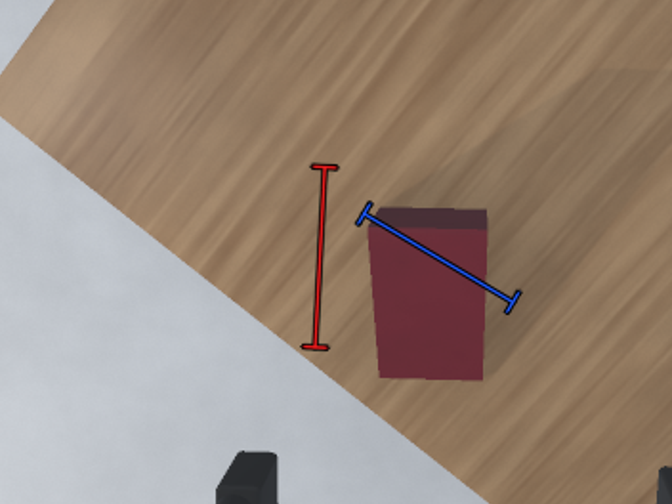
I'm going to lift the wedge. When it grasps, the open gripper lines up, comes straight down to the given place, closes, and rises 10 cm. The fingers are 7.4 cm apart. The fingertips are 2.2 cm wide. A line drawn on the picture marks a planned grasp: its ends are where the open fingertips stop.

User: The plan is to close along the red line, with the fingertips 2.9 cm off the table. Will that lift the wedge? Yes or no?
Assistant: No
